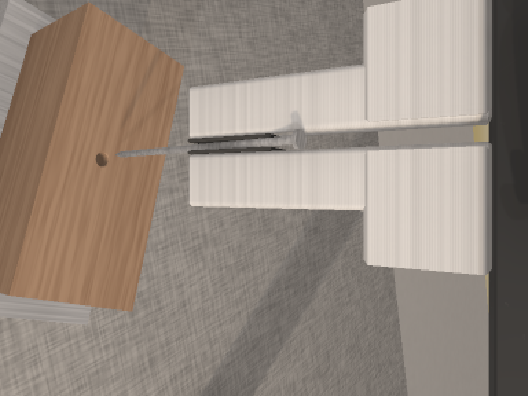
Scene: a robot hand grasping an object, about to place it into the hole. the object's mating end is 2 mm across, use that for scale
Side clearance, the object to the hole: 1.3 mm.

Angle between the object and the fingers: 13 degrees
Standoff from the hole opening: 0.5 cm
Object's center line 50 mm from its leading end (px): (235, 144)

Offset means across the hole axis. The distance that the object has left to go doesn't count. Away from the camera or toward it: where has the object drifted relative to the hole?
Away from it
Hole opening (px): (102, 159)

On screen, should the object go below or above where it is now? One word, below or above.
below

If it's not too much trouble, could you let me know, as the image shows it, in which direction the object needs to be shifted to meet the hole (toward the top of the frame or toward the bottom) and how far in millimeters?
Toward the bottom of the frame, 1 mm
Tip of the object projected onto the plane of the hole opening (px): (107, 155)
